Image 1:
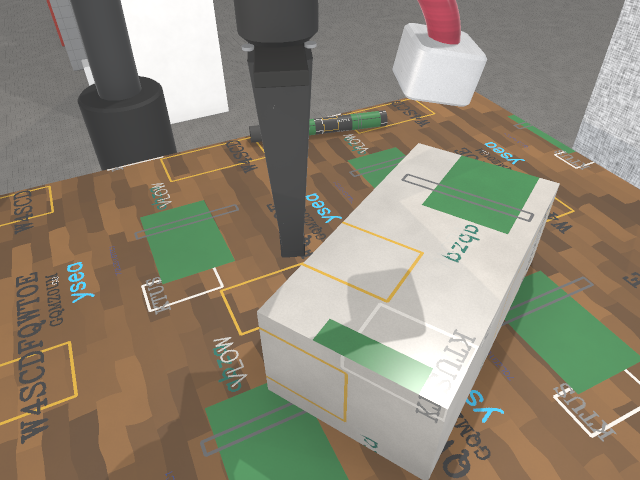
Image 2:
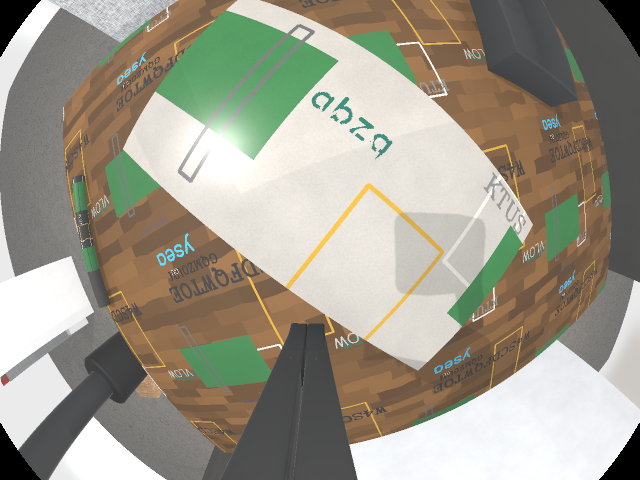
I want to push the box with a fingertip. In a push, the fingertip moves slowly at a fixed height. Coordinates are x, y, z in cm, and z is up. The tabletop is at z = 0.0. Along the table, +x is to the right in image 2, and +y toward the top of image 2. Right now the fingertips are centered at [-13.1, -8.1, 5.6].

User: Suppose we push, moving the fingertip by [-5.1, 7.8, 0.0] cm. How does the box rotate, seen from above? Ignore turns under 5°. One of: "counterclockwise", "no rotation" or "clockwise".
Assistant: clockwise

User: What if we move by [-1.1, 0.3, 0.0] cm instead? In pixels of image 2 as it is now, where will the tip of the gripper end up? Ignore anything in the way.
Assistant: [286, 328]

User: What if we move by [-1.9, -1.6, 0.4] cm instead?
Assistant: [271, 362]

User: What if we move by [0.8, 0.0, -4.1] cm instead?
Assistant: [324, 299]

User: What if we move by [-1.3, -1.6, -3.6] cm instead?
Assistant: [292, 322]

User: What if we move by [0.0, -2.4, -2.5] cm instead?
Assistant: [311, 342]

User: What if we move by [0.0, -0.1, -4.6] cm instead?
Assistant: [311, 297]

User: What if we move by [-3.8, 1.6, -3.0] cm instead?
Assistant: [248, 282]
